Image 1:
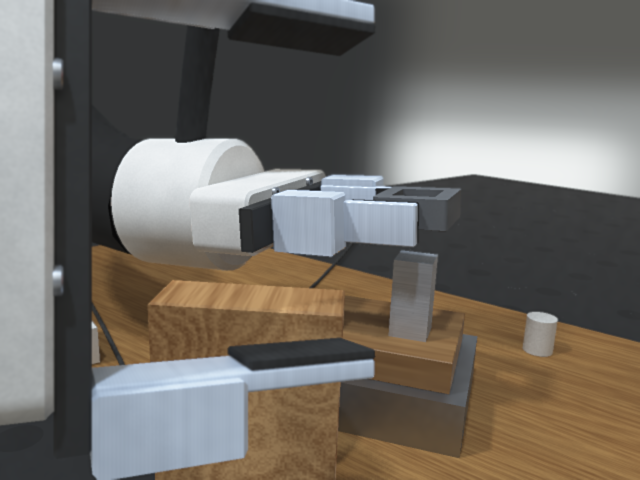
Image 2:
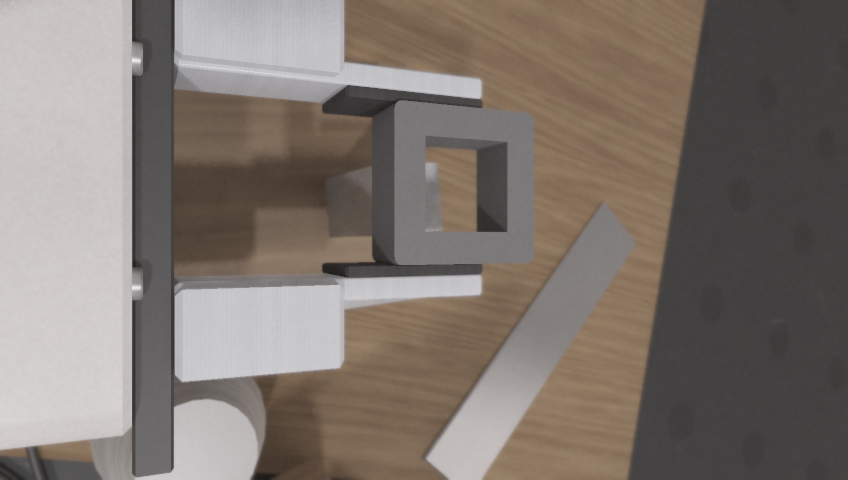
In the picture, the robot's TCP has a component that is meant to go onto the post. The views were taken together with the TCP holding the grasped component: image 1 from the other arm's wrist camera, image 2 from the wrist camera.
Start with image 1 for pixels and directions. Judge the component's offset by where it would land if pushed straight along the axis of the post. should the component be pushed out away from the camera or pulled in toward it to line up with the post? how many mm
pulled in toward the camera, 0.9 mm

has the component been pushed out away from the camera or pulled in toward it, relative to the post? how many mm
pushed out away from the camera, 0.9 mm

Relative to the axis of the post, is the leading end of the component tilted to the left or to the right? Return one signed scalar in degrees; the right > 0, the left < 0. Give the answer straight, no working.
3.7

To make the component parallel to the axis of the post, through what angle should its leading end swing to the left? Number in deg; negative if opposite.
3.7

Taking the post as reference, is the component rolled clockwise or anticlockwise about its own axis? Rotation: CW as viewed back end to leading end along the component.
clockwise
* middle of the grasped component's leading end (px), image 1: (417, 221)
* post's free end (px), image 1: (416, 257)
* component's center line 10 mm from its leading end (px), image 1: (418, 198)
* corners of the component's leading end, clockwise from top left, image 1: (372, 227), (393, 213), (460, 217), (446, 231)
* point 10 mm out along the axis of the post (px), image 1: (418, 234)
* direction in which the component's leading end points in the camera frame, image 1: [0.03, 0.97, 0.24]
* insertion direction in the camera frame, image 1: [-0.04, 0.97, 0.25]
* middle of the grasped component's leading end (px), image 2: (439, 190)
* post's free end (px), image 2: (409, 198)
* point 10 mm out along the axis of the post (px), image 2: (430, 195)
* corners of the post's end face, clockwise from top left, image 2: (375, 164), (437, 162), (442, 230), (381, 235)
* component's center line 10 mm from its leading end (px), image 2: (462, 186)
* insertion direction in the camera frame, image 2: [-0.47, 0.01, 0.88]
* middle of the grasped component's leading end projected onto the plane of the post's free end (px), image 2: (407, 195)
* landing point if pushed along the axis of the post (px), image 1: (415, 256)
